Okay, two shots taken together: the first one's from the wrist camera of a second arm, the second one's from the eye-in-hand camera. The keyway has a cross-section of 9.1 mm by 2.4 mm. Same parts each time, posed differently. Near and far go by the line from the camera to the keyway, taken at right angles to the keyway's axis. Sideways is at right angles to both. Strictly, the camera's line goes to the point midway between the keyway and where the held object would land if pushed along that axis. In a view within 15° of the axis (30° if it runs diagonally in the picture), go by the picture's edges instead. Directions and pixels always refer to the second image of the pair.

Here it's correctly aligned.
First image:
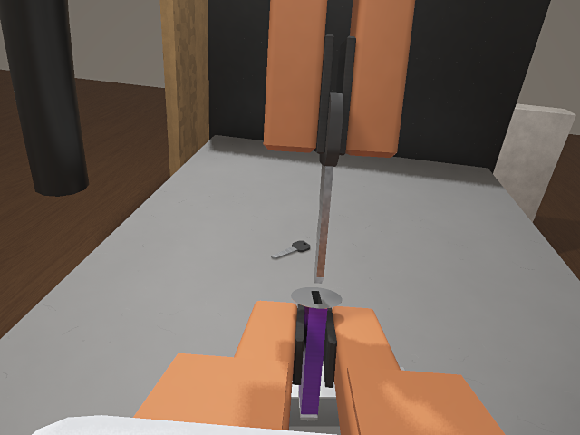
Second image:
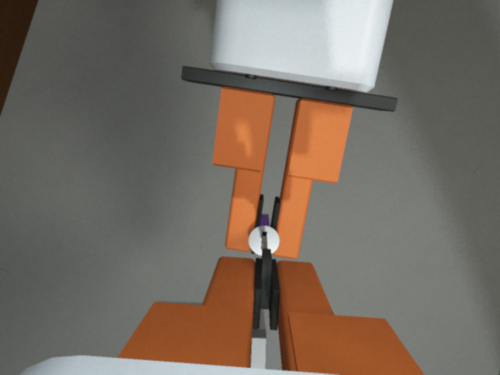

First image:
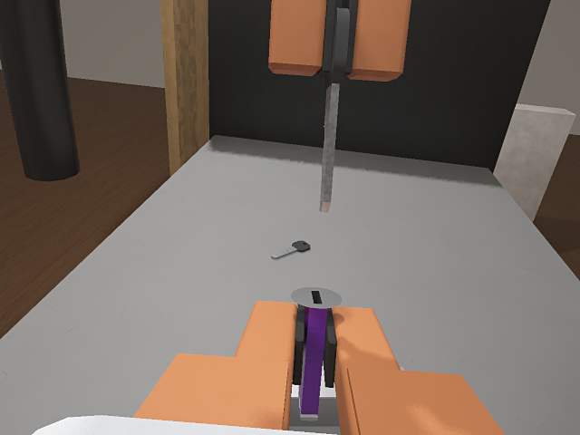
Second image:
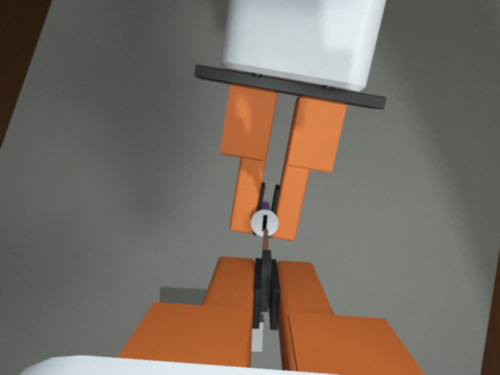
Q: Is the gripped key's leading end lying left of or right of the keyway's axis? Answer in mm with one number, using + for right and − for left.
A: -0.1
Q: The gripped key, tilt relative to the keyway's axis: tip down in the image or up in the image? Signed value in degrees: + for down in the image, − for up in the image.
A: -6
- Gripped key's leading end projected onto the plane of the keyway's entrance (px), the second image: (264, 223)
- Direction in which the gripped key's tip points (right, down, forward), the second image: [0.04, -0.23, 0.97]
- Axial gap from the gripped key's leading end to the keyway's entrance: 25.1 mm

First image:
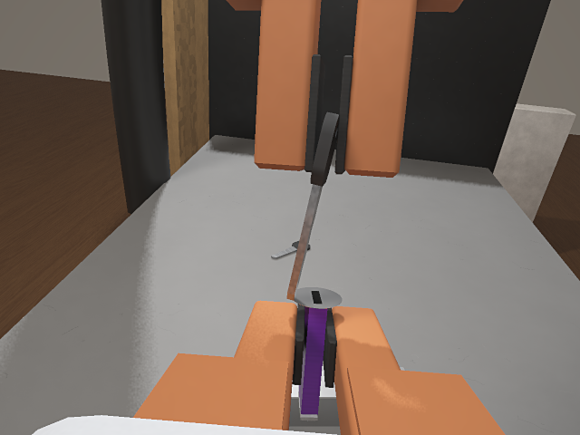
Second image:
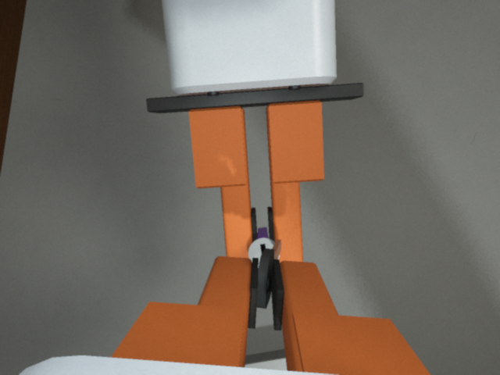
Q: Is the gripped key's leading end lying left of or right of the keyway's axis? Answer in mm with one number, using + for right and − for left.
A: +7.0
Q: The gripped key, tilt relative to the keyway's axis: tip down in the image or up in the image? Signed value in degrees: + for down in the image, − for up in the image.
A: -1
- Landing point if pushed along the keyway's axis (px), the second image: (279, 246)
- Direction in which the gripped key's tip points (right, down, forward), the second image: [0.19, -0.09, 0.98]
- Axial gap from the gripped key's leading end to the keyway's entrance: 0.3 mm

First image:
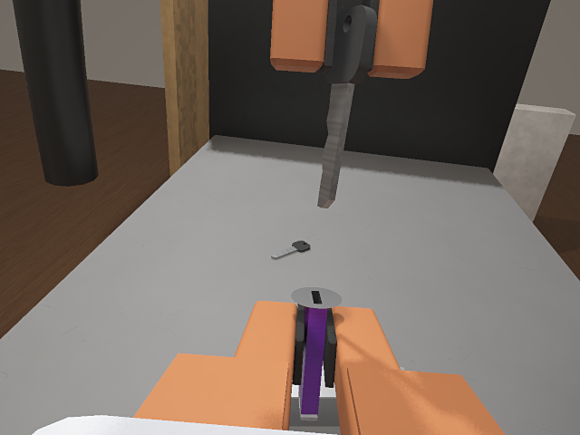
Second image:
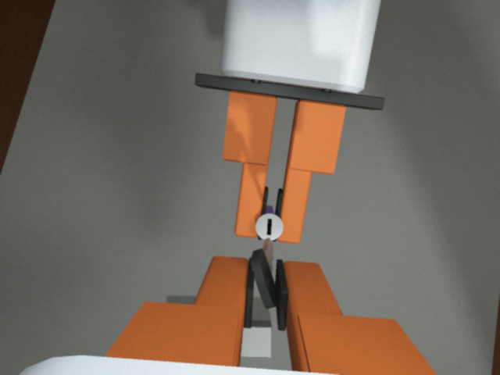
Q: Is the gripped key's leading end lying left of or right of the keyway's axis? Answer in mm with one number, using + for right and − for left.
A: -0.1
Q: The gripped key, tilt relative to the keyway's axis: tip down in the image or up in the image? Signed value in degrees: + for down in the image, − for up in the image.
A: 0
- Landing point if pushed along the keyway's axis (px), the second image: (269, 232)
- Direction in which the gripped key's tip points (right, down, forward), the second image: [0.11, -0.11, 0.99]
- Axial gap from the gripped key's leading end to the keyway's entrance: 25.9 mm

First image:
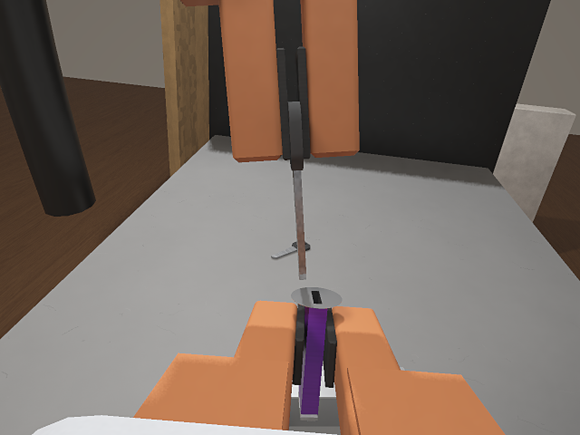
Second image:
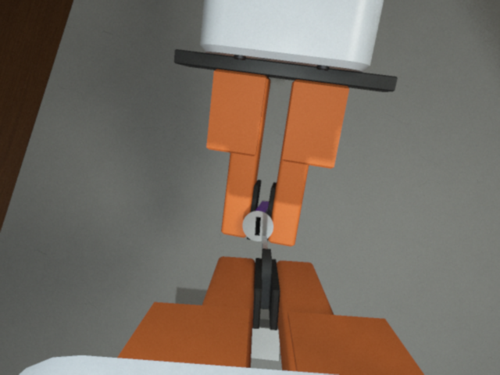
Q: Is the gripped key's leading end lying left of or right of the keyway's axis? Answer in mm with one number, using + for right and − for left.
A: +6.0
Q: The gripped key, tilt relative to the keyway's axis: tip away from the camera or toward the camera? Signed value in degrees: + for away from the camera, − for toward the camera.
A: +4
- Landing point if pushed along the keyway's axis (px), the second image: (264, 241)
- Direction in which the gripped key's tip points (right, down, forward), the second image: [0.03, -0.13, 0.99]
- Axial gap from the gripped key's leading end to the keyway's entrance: 2.8 mm
